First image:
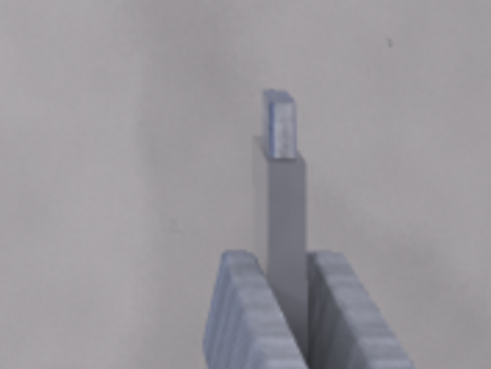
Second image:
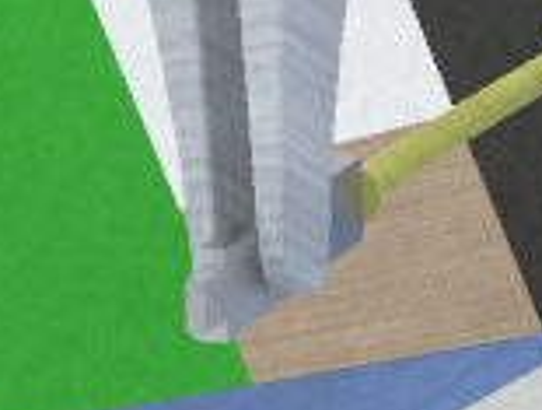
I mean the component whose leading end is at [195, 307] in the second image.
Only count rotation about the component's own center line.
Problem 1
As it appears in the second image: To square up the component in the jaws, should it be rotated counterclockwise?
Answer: yes
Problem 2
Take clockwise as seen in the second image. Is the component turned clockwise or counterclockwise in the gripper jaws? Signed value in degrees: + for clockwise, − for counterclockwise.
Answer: +13
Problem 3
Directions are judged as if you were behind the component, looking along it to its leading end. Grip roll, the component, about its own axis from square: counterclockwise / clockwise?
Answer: counterclockwise
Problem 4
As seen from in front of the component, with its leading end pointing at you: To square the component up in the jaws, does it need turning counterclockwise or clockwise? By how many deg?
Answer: 13° counterclockwise
